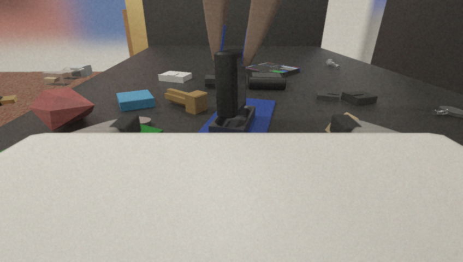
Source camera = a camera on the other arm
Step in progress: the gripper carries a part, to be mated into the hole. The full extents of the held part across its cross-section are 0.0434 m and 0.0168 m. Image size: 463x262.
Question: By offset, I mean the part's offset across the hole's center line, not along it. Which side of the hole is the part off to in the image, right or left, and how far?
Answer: Left, 2 mm

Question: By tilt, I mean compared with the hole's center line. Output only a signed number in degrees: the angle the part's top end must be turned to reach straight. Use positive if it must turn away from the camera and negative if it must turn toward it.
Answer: -4

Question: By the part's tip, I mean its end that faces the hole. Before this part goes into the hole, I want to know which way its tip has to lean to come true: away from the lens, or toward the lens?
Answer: Away from the lens

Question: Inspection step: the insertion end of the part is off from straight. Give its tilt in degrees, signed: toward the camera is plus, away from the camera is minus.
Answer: 4°

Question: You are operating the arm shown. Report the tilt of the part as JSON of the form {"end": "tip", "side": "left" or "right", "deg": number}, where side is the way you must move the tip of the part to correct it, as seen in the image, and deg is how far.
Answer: {"end": "tip", "side": "left", "deg": 2}

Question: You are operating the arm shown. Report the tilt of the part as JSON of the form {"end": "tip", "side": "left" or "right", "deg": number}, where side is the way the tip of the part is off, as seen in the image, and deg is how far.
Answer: {"end": "tip", "side": "right", "deg": 2}

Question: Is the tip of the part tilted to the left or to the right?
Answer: The tip is tilted to the right.
